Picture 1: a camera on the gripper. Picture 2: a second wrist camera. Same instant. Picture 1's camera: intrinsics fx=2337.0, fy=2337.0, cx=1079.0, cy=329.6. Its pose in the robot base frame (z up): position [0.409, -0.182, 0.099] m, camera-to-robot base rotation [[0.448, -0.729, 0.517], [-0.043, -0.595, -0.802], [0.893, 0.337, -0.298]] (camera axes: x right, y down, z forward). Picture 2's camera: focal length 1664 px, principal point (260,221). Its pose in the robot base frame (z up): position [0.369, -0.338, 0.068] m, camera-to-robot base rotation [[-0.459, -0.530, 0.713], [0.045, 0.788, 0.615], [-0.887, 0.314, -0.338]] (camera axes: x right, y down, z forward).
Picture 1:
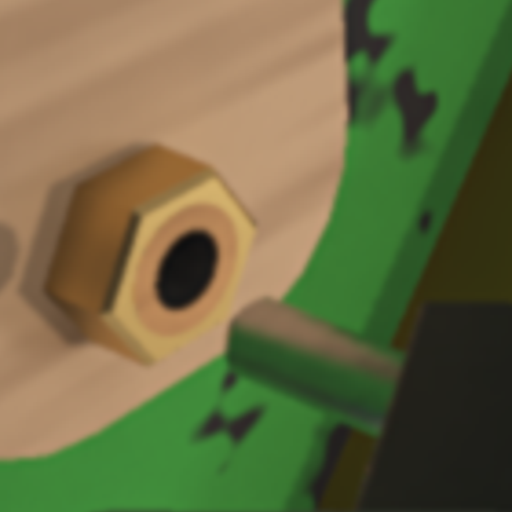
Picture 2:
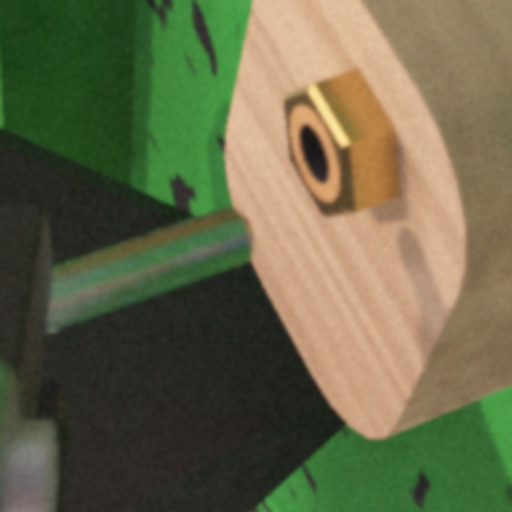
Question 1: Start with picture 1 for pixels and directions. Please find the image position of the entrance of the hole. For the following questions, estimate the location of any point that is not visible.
(186,269)
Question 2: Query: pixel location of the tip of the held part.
(245,332)
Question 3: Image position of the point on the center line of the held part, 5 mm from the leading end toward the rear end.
(330,368)
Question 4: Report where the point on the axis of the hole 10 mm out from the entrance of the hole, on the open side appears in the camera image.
(348,338)
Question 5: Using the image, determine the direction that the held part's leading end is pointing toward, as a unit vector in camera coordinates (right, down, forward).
[-0.89, -0.34, 0.30]
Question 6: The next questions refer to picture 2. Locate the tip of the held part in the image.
(246,231)
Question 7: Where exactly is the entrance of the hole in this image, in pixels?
(314,153)
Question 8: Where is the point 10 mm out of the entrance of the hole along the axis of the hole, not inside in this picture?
(182,198)
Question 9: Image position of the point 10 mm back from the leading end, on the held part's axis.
(108,279)
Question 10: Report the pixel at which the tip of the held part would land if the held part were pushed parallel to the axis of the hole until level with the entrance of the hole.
(335,199)
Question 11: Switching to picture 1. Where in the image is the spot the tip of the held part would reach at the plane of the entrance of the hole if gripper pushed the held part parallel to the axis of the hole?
(133,284)
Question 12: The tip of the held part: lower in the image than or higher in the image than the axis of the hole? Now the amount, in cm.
lower, 0.2 cm
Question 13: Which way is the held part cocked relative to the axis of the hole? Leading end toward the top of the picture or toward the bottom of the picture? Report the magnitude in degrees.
0.0°
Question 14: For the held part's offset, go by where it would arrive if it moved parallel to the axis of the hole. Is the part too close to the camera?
Yes.
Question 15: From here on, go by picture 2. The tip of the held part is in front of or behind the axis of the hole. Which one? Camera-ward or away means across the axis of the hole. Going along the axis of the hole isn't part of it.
in front
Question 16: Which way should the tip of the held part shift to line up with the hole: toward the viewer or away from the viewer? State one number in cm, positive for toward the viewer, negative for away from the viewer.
-0.1
